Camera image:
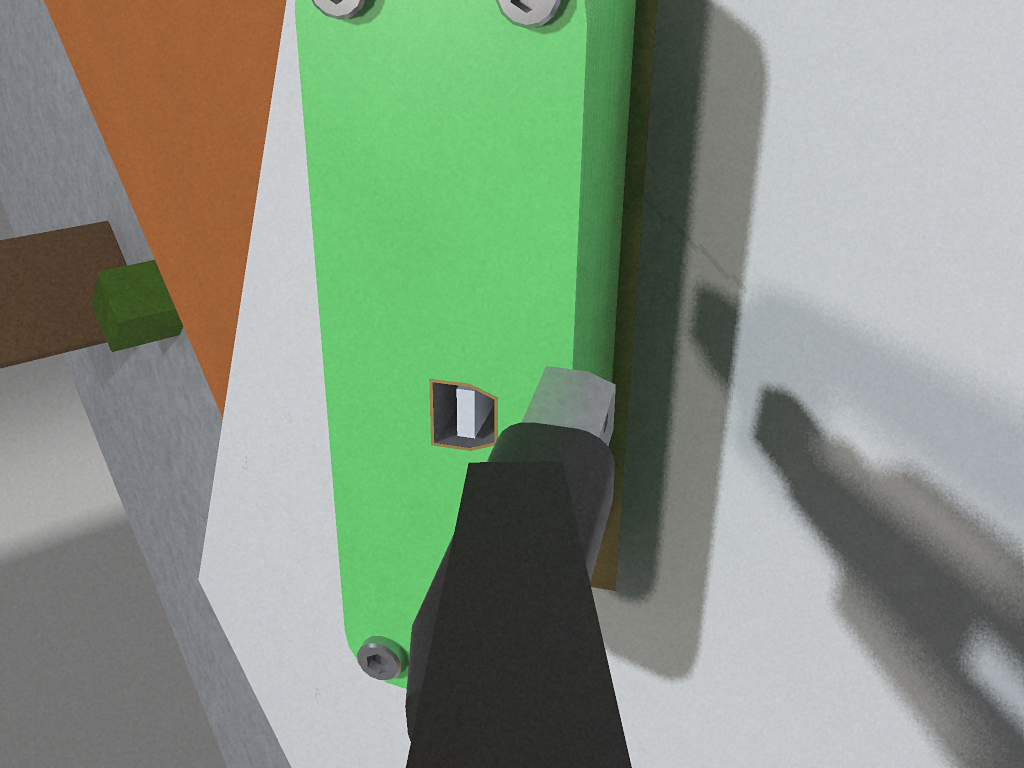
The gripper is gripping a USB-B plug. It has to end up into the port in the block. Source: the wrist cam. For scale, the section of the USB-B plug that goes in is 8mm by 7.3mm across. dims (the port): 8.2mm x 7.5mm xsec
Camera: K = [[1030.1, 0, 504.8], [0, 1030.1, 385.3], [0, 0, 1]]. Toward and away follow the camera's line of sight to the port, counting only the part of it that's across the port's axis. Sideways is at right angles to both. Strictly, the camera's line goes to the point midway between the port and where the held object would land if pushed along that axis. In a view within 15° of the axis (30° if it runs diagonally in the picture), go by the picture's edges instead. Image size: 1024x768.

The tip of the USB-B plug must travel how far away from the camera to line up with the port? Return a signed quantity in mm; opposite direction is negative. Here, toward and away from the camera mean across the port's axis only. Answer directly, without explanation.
13.9
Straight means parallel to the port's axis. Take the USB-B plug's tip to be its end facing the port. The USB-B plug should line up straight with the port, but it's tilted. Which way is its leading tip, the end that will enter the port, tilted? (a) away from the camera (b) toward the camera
b
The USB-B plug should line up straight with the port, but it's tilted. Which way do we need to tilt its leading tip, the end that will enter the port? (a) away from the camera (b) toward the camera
a
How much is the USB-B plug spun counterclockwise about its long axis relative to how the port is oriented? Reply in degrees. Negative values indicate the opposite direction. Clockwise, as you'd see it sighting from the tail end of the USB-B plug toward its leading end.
0
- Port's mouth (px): (463, 416)
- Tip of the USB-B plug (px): (580, 401)
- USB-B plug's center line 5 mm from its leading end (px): (570, 428)
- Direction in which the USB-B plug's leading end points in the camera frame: [0.26, -0.53, 0.81]
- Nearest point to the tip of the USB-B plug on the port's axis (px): (442, 451)
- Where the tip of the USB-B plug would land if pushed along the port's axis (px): (594, 367)
